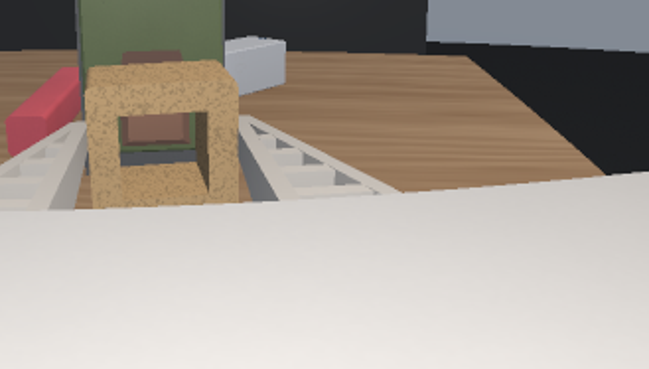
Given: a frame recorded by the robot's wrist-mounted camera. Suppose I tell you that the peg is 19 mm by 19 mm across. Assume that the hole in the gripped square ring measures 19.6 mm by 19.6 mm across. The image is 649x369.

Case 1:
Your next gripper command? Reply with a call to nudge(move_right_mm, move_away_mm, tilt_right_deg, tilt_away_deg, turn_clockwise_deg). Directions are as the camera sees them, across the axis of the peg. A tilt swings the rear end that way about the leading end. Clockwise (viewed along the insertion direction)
nudge(-0.1, 0.9, -3, 0, 0)
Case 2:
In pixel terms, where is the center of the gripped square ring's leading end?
(156, 127)
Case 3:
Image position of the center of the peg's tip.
(155, 114)
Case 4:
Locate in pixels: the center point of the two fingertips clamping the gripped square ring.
(160, 127)
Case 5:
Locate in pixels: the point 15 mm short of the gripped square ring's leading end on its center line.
(161, 146)
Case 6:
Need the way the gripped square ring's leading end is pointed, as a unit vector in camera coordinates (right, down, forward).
[-0.10, -0.29, 0.95]
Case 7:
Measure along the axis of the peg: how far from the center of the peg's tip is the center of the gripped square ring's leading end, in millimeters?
15 mm
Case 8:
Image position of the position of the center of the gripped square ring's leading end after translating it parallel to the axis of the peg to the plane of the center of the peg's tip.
(155, 111)
